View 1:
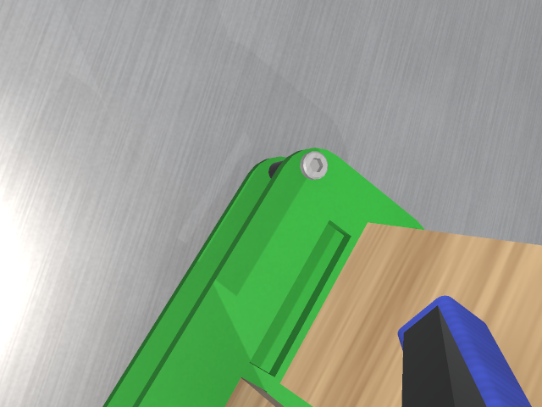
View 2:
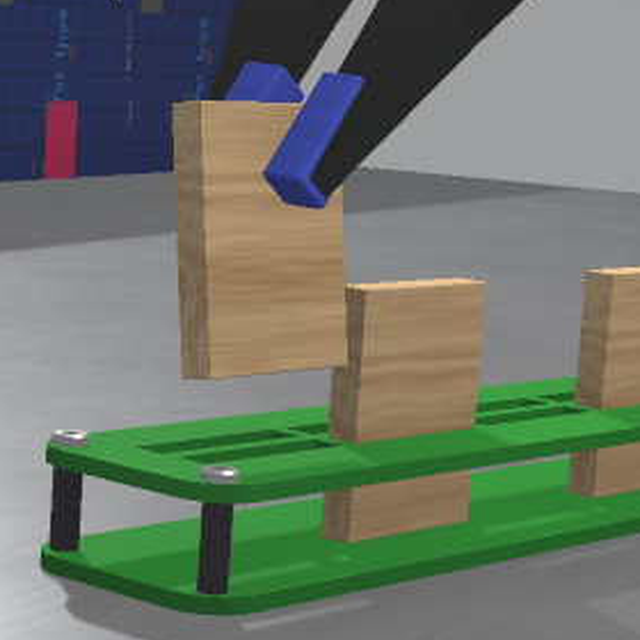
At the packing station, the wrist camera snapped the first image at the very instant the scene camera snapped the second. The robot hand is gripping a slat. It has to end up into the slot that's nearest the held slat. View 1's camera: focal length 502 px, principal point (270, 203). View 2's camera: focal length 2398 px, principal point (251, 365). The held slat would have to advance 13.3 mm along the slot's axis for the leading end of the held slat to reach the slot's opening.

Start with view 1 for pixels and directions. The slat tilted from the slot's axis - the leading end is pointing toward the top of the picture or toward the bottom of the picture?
Up
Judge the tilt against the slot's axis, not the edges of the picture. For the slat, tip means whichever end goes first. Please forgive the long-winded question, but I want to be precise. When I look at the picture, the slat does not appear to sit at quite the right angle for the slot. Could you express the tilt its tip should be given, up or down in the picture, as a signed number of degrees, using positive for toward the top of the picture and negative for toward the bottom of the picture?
-2°
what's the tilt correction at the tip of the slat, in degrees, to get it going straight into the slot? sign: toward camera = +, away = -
-8°
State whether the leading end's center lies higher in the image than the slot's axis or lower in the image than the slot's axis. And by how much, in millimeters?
0.0 mm
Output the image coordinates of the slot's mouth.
(302, 296)
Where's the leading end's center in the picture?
(336, 307)
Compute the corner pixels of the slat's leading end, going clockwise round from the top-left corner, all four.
(367, 222), (386, 239), (303, 396), (279, 383)
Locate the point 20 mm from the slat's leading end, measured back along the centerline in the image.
(416, 337)
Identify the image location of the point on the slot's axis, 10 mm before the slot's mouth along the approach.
(326, 303)
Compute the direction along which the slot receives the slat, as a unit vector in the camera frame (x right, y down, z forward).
[-0.41, 0.02, 0.91]
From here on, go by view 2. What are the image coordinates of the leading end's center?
(266, 372)
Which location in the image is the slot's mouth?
(262, 451)
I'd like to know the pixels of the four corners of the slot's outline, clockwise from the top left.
(176, 457), (314, 438), (343, 445), (206, 464)
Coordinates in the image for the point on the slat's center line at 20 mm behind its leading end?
(262, 251)
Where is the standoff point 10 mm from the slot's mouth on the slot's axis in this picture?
(266, 392)
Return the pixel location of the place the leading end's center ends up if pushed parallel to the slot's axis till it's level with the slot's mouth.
(261, 451)
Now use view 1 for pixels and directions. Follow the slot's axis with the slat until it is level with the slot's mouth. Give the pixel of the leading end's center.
(303, 296)
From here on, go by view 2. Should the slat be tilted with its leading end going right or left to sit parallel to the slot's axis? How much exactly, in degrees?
6° left
